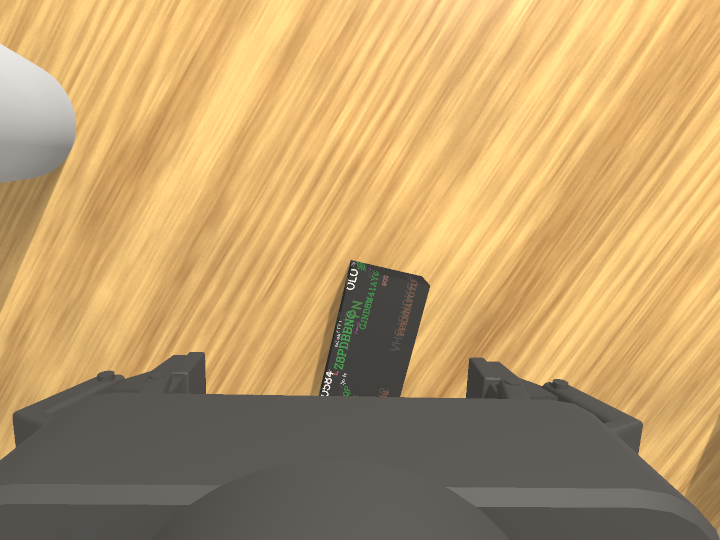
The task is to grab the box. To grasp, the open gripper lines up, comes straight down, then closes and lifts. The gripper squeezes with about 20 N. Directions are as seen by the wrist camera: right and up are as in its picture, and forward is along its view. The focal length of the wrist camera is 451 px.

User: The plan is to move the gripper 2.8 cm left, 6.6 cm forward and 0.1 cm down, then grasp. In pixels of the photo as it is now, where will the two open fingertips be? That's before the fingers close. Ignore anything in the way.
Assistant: (196, 352) and (382, 355)

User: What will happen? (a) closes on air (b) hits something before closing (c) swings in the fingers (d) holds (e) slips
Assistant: b
